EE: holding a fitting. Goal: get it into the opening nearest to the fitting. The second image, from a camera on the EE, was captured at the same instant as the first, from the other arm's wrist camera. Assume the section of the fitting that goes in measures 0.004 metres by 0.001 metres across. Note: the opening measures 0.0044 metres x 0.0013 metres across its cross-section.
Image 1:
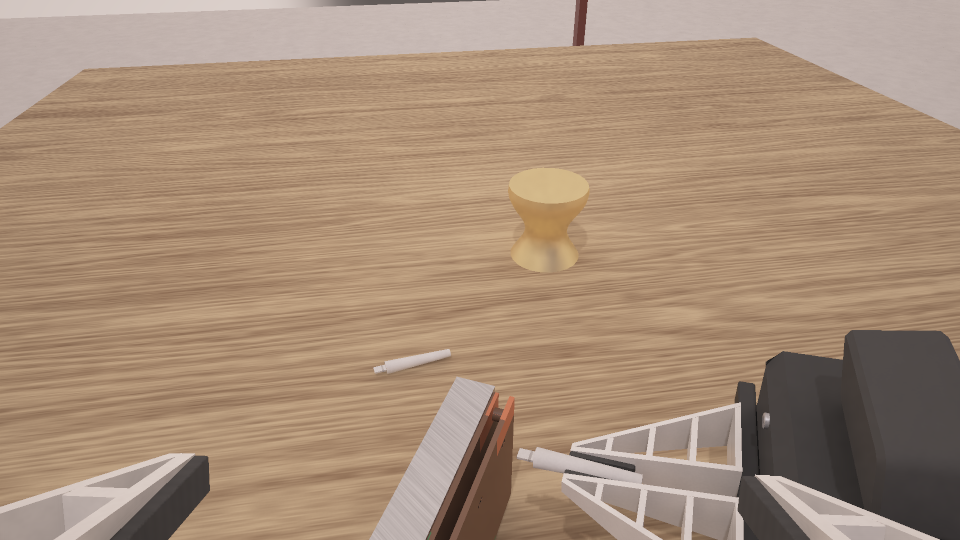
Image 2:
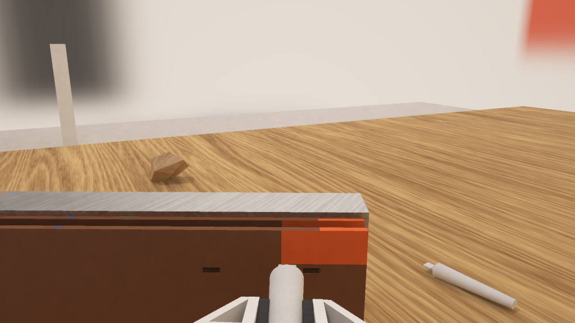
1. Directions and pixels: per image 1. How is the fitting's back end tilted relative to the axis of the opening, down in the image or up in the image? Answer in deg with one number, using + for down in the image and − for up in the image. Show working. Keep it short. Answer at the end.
Tip at (518, 453)
30 mm back along its center line: (605, 473)
If it were straight, that would be at (604, 477)
The difference has a component of 4.7 px up in the image
At about 3.13 px/mm, that's 4.7 / 3.13 = 1.5 mm
Its back end leans asin(1.5 / 30) = 3° that way, so its tip points down in the image
Answer: -3
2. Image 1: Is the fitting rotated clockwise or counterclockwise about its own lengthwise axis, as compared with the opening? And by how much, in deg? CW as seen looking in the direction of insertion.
2 degrees clockwise
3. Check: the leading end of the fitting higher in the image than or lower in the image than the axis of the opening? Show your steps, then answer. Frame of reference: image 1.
Tip at (518, 453), opening at (503, 444)
Gap along the axis ≈ 7.3 mm
Pushed straight in, it lands at (498, 447)
Its miss has a component of 4.6 px down in the image
Scale that way ≈ 2.9 px/mm
Offset = 4.6 / 2.9 = 1.6 mm
Answer: lower
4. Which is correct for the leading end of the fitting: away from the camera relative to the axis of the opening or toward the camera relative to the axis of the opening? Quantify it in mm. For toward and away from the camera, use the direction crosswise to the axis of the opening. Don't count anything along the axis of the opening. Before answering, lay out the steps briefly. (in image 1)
Image 1: tip at (518, 453), opening at (503, 444)
Image 2: tip at (287, 266), opening at (311, 270)
Let g be the gap along the axis, d the offset away from image 1's camera, and s the offset downward in image 1
s ≈ 1.6 mm
In image 1 it looks 5.8 mm out along the axis: 0.98 g + 0.18 d = 5.8
In image 2 it looks -1.3 mm out along the axis: 0.49 g + 0.73 d + 0.47 s = -1.3
Solving: g = 7.3 mm, d = -7.7 mm
Answer: 7.7 mm toward
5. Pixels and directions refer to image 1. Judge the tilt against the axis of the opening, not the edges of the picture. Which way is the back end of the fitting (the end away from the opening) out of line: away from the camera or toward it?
Toward it
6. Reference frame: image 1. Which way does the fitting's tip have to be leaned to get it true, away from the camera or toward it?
Toward
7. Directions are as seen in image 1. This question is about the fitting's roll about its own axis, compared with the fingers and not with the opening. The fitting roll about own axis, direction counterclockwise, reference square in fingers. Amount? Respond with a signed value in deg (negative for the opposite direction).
0
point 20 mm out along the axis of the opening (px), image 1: (556, 459)
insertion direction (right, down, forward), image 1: [-0.94, -0.18, 0.28]
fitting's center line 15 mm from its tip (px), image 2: (286, 299)
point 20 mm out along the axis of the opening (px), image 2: (315, 321)
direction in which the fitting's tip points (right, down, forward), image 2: [0.01, -0.17, 0.99]
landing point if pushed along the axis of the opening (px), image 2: (287, 251)
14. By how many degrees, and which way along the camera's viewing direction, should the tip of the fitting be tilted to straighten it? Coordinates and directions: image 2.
5° toward the camera
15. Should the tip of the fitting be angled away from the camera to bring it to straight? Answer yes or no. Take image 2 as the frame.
no
